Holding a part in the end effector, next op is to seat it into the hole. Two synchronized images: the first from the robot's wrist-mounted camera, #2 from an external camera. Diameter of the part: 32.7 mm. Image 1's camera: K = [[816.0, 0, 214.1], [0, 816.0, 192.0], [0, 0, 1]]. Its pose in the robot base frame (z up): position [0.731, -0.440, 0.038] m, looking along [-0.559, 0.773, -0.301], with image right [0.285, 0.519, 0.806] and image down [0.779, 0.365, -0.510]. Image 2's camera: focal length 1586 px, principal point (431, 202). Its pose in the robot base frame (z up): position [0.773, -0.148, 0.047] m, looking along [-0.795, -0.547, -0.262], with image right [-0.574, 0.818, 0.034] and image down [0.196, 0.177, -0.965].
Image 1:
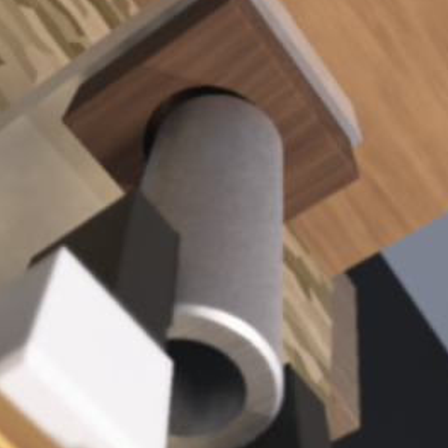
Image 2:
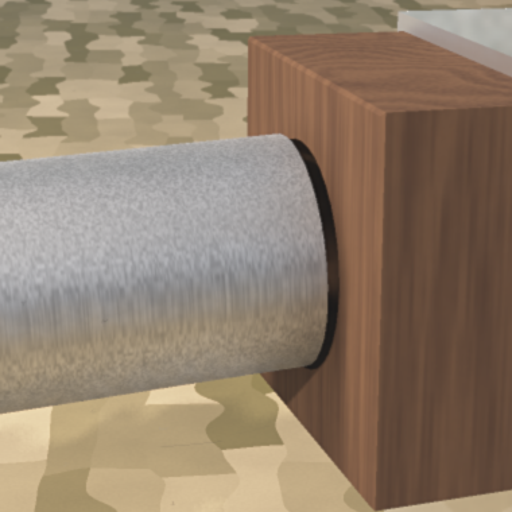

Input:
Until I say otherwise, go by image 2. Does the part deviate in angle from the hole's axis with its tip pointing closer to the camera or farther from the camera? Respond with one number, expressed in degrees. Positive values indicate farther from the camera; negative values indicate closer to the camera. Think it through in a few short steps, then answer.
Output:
Tip at (289, 249)
30 mm back along its center line: (73, 277)
If it were straight, that would be at (73, 268)
The difference has a component of 0.7 px farther from the camera
At about 1.29 px/mm, that's 0.7 / 1.29 = 0.5 mm
Its tail end leans asin(0.5 / 30) = 1° that way, so its tip points closer to the camera
Answer: -1
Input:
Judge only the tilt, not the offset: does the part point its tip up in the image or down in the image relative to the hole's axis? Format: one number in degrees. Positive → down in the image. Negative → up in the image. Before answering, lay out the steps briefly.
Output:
Tip at (289, 249)
30 mm back along its center line: (73, 277)
If it were straight, that would be at (73, 268)
The difference has a component of 9.2 px down in the image
At about 7.54 px/mm, that's 9.2 / 7.54 = 1.2 mm
Its tail end leans asin(1.2 / 30) = 2° that way, so its tip points up in the image
Answer: -2
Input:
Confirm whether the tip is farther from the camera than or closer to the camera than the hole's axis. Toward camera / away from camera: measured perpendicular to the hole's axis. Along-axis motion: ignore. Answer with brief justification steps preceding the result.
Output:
Image 2: tip at (289, 249), hole at (300, 254)
Image 1: tip at (218, 155), hole at (207, 146)
Let g be the gap along the axis, d the offset away from image 2's camera, and s the offset downward in image 2
s ≈ -0.7 mm
In image 2 it looks 1.4 mm out along the axis: 0.95 g + 0.3 d = 1.4
In image 1 it looks 3.0 mm across the axis (right is positive): -0.86 d - 0.5 s = 3.0
Solving: g = 2.4 mm, d = -3.1 mm
Answer: closer
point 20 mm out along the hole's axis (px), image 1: (203, 182)
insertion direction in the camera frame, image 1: [0.04, -0.47, 0.88]
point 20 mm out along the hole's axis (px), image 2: (161, 266)
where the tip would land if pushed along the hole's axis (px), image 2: (306, 248)
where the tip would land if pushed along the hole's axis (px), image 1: (218, 151)
